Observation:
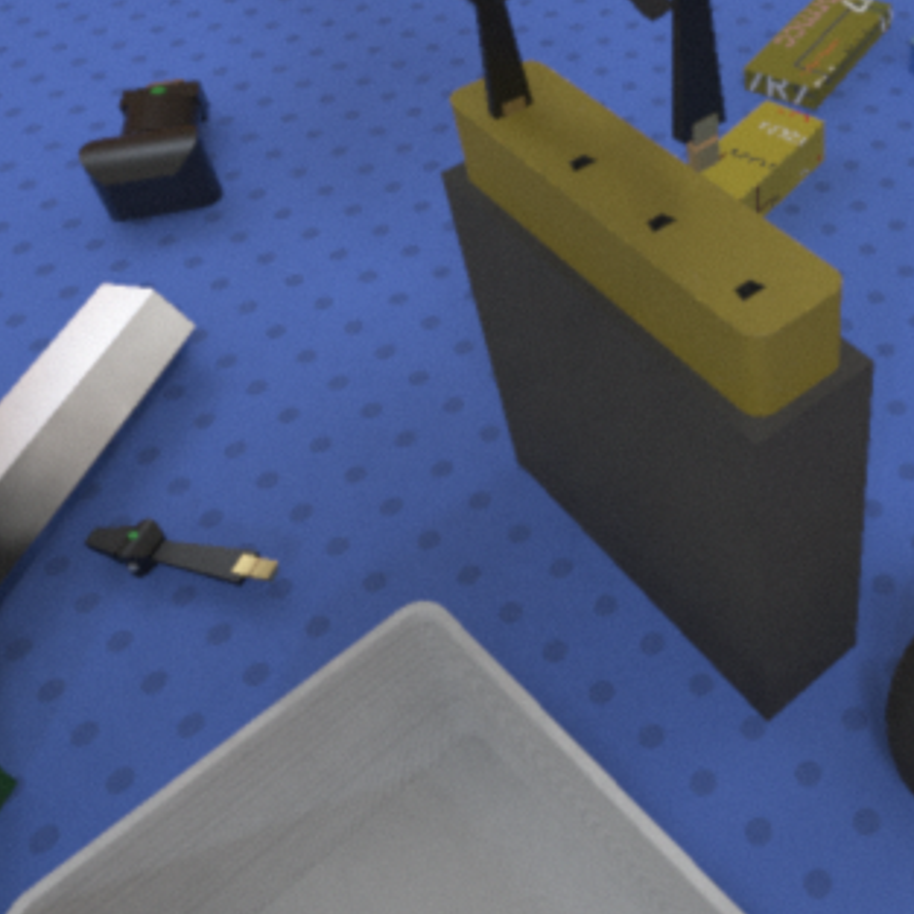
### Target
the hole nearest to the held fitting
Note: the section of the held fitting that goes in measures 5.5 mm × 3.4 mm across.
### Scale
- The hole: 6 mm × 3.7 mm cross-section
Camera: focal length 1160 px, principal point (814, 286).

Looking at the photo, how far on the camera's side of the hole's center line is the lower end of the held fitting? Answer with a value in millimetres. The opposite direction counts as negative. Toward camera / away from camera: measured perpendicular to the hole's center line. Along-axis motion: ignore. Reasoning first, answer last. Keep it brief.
Lower end at (702, 164), hole at (748, 289)
Gap along the axis ≈ 25.3 mm
Pushed straight in, it lands at (709, 269)
Its miss has a component of 22.0 px further from the camera
Scale that way ≈ 3.53 px/mm
Offset = 22.0 / 3.53 = 6.2 mm
Answer: -6.2
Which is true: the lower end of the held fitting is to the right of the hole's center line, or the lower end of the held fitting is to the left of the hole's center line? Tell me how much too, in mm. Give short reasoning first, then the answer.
Lower end at (702, 164), hole at (748, 289)
Gap along the axis ≈ 25.3 mm
Pushed straight in, it lands at (709, 269)
Its miss has a component of 37.5 px to the left
Scale that way ≈ 5.23 px/mm
Offset = 37.5 / 5.23 = 7.2 mm
Answer: left, 7.2 mm
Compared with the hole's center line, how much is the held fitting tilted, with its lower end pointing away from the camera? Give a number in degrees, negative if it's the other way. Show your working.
Lower end at (702, 164)
30 mm back along its center line: (691, 14)
If it were straight, that would be at (691, 14)
The difference has a component of 0.0 px further from the camera
At about 3.17 px/mm, that's 0.0 / 3.17 = 0.0 mm
Its rear end leans asin(0.0 / 30) = 0° that way
Answer: 0
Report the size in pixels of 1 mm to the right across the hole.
5.3
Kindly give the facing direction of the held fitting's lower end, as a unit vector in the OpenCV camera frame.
[-0.01, 0.73, 0.68]
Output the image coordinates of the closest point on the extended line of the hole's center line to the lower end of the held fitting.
(744, 183)
